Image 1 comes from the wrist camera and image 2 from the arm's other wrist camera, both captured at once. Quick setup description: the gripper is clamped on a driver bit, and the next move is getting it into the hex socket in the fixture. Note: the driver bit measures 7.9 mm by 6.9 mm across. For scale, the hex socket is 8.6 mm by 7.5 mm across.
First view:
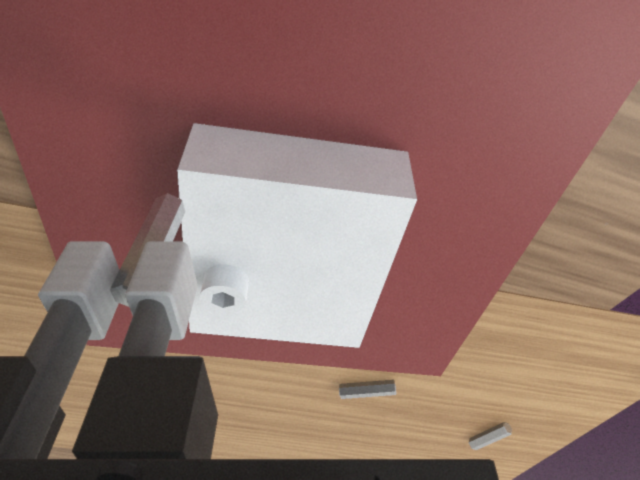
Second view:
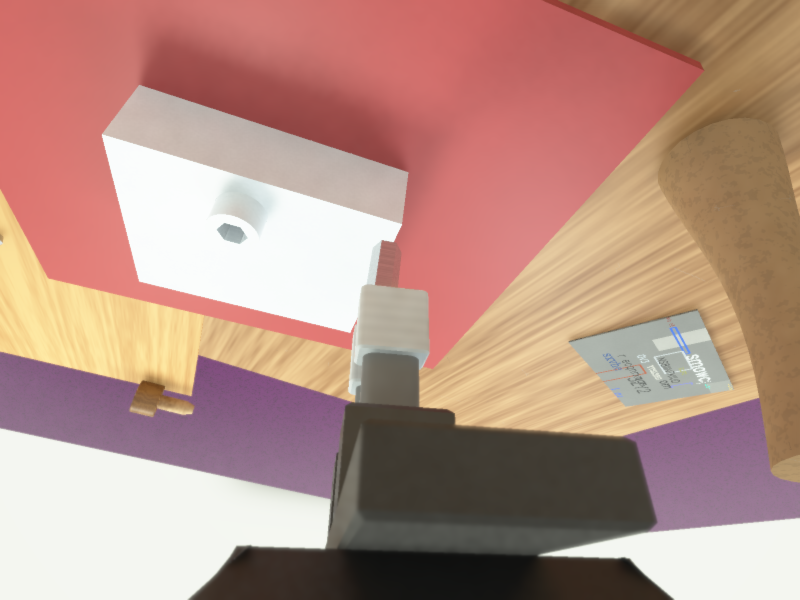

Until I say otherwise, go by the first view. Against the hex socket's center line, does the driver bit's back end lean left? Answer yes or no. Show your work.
Tip at [171, 203]
10 mm back along its center line: [158, 231]
If it were straight, that would be at [162, 231]
The difference has a component of 3.6 px left
At about 4.34 px/mm, that's 3.6 / 4.34 = 0.8 mm
Its back end leans asin(0.8 / 10) = 5° that way, so its tip points right
Answer: yes
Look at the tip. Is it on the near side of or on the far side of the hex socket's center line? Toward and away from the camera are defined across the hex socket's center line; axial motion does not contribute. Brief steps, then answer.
The first view: tip at [171, 203], hex socket at [222, 300]
The second view: tip at [387, 249], hex socket at [232, 233]
Let g be the gap along the axis, d the offset away from the first view's camera, and s the offset to the right in the first view
s ≈ -20.2 mm
In the first view it looks -22.0 mm out along the axis: 0.81 g + 0.58 d + 0.05 s = -22.0
In the second view it looks 37.3 mm across the axis (right is positive): -1.0 d + 0.03 s = 37.3
Solving: g = 1.2 mm, d = -37.9 mm
Answer: near side
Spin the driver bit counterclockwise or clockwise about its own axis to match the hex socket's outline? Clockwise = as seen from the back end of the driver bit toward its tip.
clockwise
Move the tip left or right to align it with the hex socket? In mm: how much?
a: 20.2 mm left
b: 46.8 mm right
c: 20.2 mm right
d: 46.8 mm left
c
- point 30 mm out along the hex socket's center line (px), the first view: [206, 387]
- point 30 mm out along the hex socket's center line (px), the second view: [194, 326]
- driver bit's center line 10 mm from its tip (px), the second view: [383, 276]
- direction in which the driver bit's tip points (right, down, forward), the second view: [0.08, -0.76, 0.64]
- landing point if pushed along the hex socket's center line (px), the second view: [387, 245]
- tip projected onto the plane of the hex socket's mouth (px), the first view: [172, 200]
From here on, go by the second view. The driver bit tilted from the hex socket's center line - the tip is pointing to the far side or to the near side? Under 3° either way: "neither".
far side
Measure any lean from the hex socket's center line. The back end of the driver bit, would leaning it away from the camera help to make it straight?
Yes
